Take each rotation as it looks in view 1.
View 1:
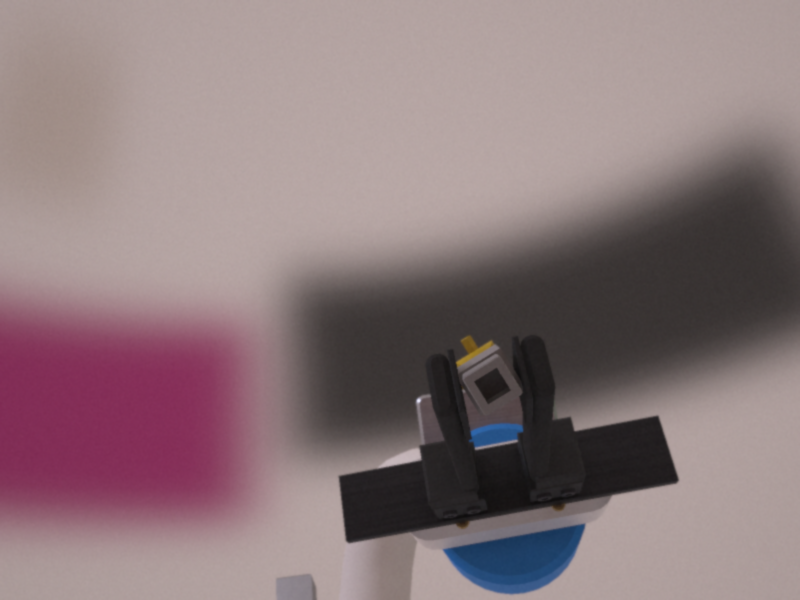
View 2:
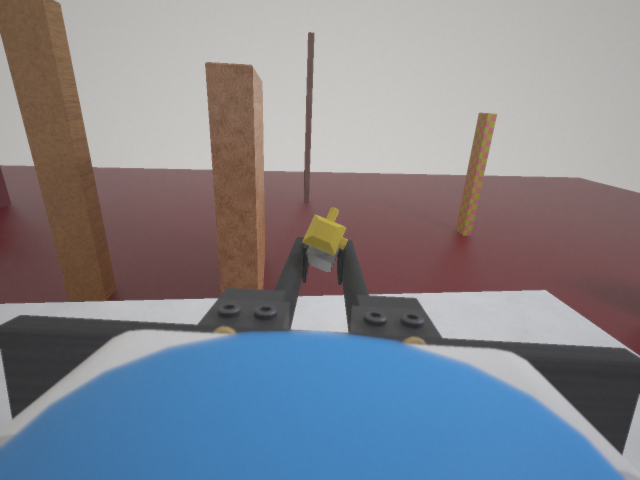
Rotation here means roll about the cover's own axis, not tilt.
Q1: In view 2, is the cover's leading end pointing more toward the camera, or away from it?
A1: Away
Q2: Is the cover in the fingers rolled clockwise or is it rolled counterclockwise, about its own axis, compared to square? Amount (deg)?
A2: Counterclockwise, 20 degrees
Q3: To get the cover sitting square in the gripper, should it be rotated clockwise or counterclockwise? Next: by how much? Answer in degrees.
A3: Clockwise, 20 degrees
